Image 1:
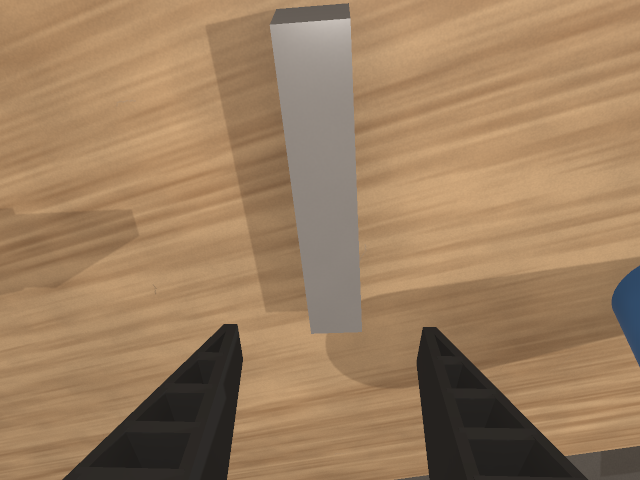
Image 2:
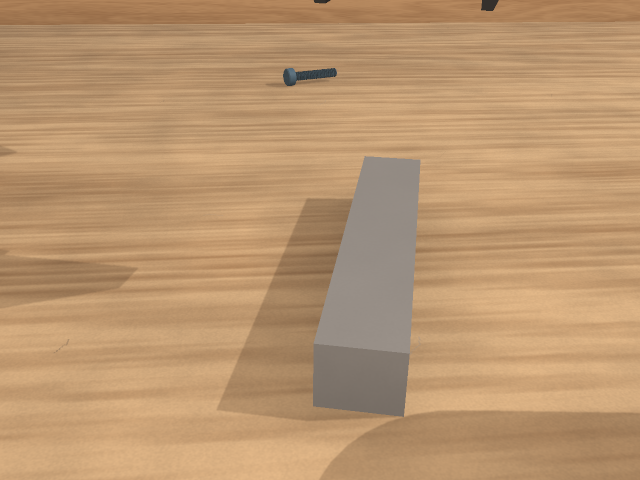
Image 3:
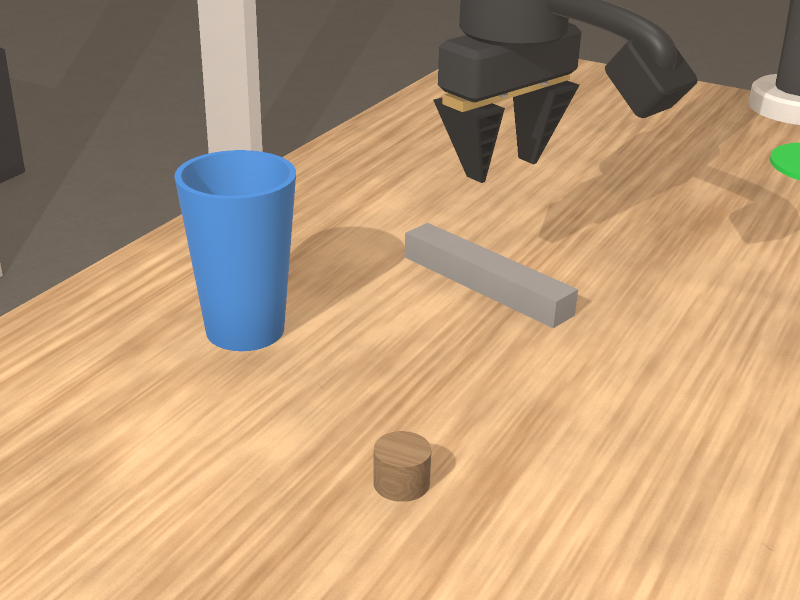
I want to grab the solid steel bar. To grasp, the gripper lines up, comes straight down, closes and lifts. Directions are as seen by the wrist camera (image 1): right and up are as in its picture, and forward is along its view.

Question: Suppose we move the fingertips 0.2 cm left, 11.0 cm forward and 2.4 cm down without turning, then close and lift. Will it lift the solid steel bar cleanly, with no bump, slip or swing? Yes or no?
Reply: No

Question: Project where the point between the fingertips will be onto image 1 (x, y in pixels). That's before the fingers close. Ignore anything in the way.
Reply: [320, 343]

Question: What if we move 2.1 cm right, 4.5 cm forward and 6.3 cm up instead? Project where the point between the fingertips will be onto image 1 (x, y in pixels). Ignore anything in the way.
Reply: [391, 122]

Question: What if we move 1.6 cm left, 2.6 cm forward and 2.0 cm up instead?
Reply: [272, 253]
